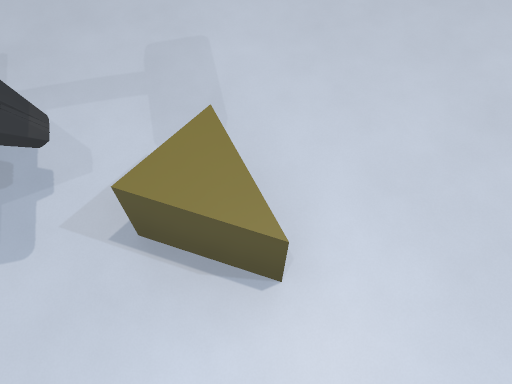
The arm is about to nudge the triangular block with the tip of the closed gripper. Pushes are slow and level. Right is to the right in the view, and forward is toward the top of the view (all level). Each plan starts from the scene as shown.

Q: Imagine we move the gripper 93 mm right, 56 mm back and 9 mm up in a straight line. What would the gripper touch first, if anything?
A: The triangular block

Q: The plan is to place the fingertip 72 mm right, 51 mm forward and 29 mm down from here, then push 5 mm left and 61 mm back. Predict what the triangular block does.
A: It slides along with almost no turn.

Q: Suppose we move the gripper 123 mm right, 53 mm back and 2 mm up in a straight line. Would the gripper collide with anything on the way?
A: Yes.

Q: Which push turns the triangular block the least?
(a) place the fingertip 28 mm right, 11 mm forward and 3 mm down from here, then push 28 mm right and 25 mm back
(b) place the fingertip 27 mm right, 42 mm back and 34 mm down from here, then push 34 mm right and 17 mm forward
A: (a)
